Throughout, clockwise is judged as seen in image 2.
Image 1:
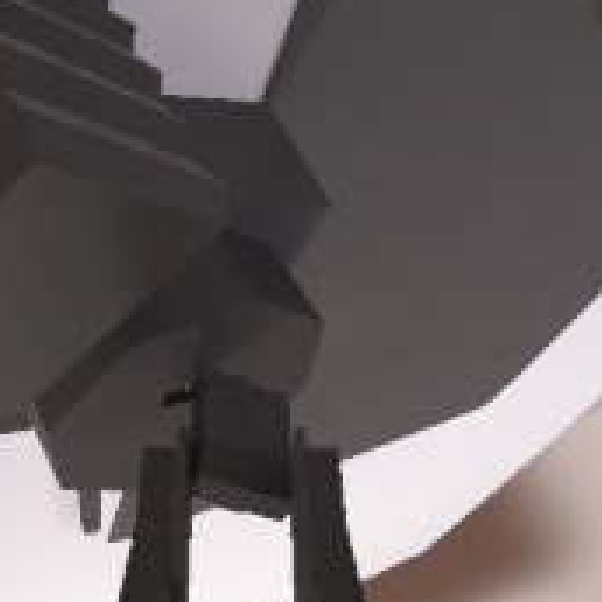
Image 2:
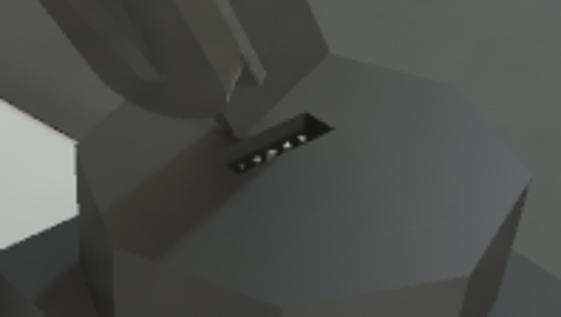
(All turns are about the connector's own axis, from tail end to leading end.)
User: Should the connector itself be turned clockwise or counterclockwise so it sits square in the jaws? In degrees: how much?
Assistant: 27.6° counterclockwise
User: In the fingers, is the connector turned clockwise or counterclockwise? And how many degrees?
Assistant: 27.6° clockwise
